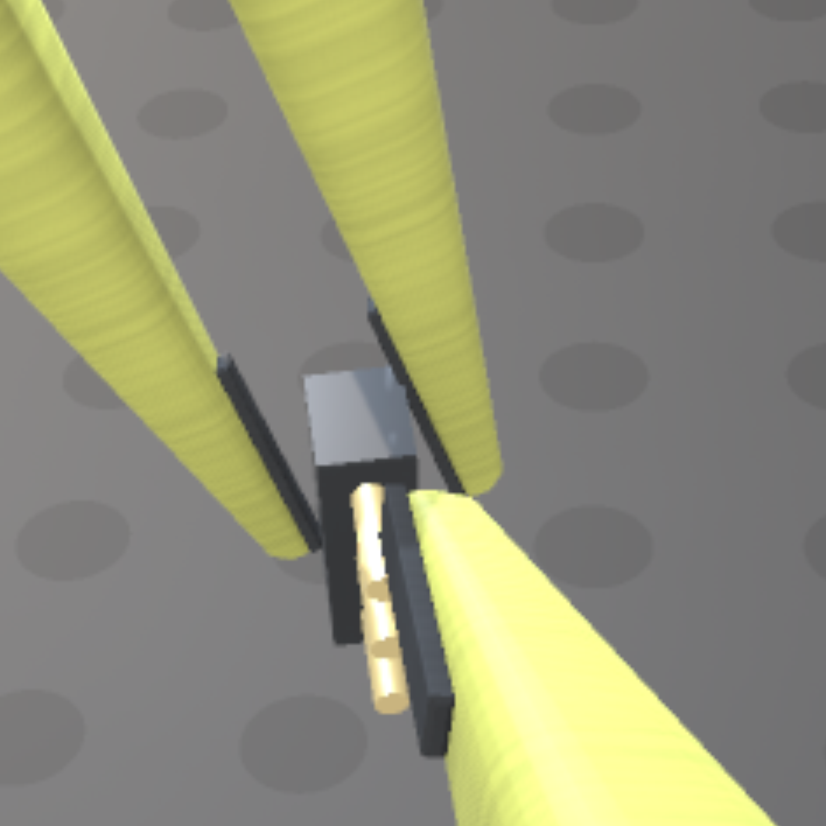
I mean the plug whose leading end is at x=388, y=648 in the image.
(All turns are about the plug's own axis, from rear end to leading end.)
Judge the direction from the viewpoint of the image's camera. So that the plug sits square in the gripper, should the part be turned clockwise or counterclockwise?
counterclockwise
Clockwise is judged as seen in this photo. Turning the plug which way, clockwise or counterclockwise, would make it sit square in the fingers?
counterclockwise
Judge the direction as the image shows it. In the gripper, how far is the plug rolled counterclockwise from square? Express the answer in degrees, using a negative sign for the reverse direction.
-19
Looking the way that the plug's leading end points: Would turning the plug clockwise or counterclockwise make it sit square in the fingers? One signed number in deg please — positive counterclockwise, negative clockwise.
-19
